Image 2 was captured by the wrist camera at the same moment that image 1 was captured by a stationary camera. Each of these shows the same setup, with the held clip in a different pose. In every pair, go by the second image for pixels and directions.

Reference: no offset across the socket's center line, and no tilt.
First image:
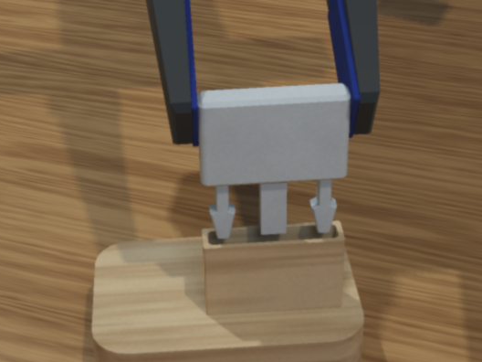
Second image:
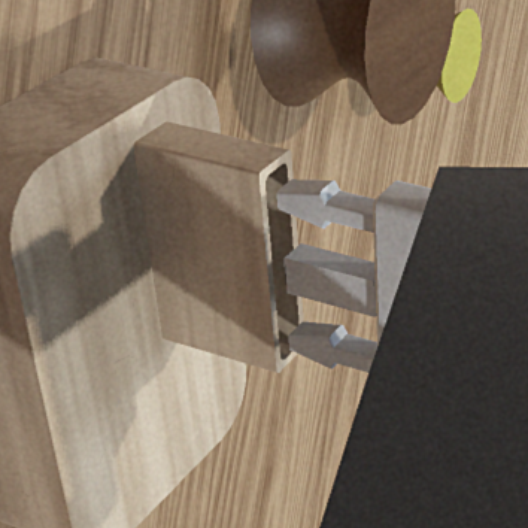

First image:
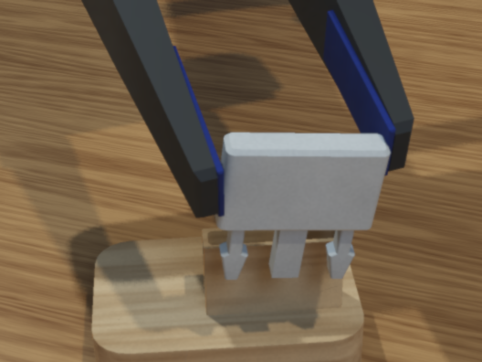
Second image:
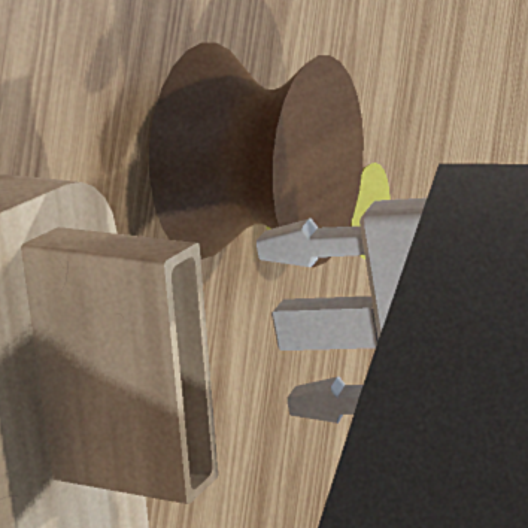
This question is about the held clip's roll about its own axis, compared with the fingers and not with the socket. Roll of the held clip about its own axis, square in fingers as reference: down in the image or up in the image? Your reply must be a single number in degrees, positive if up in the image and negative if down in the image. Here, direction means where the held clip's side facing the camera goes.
+10
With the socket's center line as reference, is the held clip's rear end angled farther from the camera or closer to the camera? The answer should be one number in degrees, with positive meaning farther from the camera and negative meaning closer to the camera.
+4
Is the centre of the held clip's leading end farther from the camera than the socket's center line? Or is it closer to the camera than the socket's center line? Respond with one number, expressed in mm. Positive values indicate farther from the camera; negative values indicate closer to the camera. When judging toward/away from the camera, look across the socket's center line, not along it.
+18
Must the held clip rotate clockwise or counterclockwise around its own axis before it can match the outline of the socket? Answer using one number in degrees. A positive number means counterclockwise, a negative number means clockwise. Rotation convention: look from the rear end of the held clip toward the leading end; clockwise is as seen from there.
-3

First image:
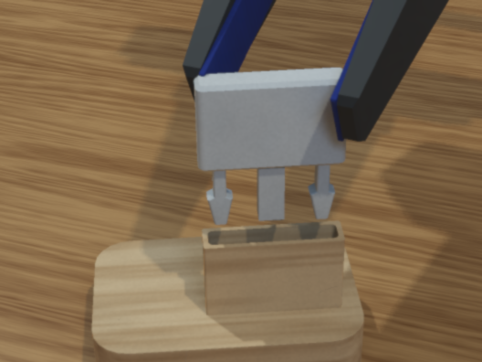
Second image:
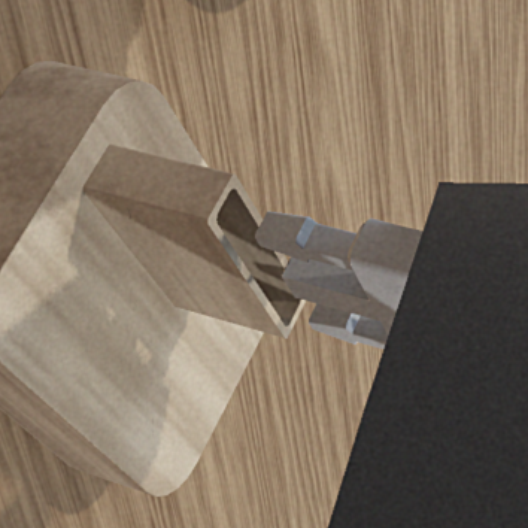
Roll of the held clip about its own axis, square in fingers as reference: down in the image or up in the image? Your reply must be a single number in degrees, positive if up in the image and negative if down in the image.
-29
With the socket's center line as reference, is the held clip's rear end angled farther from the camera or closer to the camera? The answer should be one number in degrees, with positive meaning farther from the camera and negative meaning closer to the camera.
0
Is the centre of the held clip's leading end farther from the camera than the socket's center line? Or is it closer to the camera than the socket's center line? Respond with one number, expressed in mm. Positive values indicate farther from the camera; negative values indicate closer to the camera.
0
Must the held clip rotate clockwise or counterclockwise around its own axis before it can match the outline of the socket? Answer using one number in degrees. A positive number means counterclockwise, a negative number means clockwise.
0

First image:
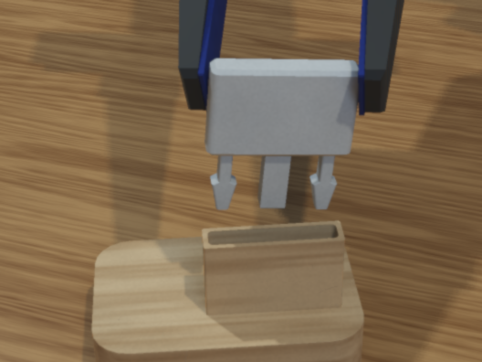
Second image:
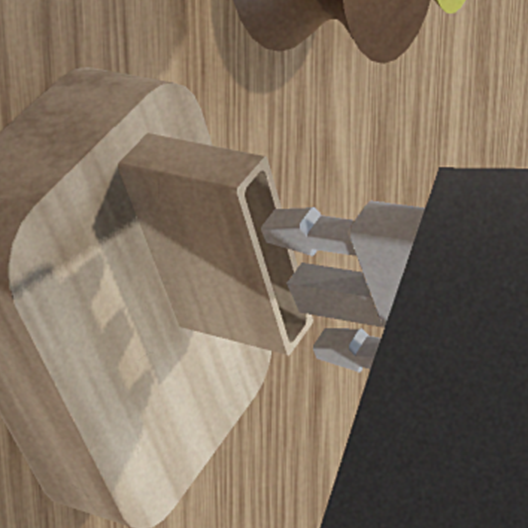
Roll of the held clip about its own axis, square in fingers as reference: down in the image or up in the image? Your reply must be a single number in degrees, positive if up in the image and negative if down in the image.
-15
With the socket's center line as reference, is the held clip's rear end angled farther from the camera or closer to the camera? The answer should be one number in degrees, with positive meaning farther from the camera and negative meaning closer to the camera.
-4
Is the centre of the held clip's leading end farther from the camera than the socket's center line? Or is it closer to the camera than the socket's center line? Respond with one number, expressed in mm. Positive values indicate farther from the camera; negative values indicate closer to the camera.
-3
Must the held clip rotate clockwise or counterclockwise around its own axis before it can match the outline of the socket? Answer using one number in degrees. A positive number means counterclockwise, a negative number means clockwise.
-2

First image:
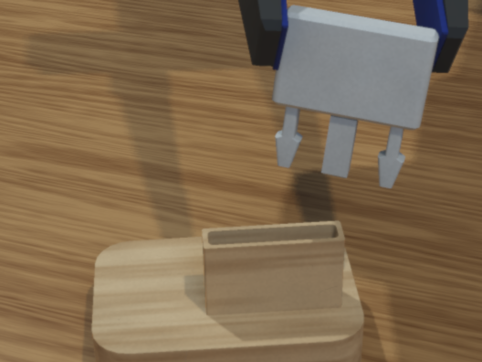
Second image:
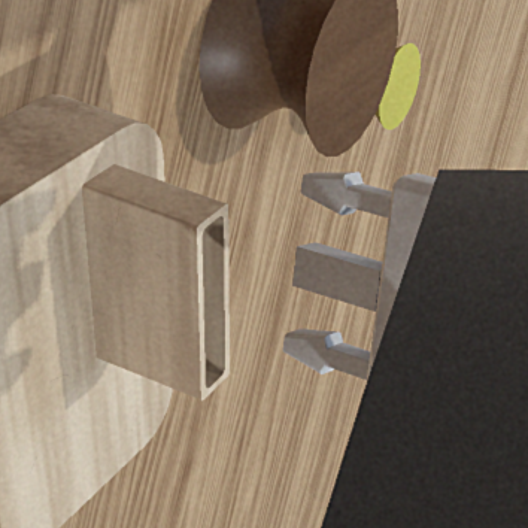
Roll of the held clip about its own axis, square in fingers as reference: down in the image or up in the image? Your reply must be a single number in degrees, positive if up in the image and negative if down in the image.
+19
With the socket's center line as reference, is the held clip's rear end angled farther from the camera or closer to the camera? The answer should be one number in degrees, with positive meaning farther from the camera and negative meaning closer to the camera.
-9
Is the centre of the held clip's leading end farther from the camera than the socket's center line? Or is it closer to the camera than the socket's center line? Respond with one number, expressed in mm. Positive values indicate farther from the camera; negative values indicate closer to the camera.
-11
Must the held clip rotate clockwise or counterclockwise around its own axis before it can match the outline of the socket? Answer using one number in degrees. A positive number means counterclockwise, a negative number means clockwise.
+19
